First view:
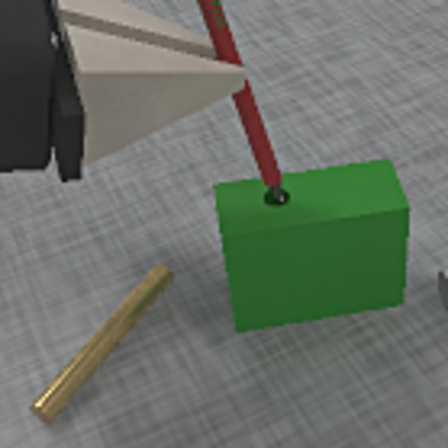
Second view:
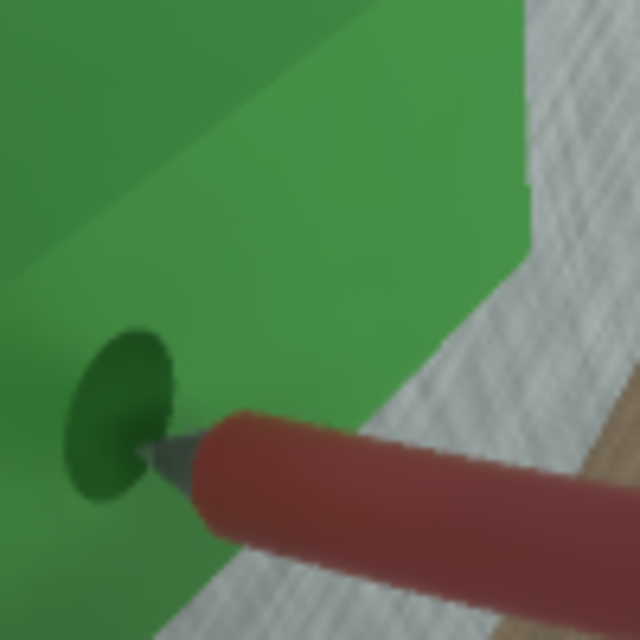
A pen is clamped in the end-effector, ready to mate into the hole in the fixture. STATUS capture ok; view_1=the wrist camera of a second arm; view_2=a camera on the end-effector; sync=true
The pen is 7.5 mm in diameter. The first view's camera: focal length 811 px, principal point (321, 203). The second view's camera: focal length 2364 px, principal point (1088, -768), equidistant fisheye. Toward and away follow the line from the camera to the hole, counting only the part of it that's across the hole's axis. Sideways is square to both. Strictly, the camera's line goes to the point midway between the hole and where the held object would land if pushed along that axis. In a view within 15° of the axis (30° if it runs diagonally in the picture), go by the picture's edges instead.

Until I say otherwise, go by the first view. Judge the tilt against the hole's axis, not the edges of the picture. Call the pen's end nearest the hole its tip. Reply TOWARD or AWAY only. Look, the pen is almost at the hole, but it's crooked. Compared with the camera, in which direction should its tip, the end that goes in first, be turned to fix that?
AWAY
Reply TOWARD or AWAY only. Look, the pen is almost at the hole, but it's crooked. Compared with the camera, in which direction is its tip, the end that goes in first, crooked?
TOWARD
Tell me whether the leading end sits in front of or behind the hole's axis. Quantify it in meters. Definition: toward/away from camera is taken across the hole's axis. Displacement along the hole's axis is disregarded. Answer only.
0.003 m in front
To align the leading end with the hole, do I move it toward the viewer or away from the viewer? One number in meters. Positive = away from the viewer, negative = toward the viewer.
0.003
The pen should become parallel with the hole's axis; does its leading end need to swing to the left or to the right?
left
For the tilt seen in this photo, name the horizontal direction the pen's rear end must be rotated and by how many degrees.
Right, 13°
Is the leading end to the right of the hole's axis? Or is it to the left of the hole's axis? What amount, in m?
0.001 m right
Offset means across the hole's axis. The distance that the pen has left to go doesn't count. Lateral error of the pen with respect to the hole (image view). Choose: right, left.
Right
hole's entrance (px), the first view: (276, 197)
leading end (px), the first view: (280, 201)
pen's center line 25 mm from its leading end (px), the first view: (260, 144)
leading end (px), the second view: (143, 450)
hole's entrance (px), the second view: (120, 416)
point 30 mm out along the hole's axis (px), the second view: (607, 589)
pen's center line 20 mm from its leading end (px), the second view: (381, 511)
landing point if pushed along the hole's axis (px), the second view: (139, 448)
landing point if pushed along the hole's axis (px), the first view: (280, 202)
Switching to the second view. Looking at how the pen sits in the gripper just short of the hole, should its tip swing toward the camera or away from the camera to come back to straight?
Its tip should swing 21° toward the camera.
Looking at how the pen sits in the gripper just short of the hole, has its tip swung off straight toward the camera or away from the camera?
Its tip has swung 21° away from the camera.
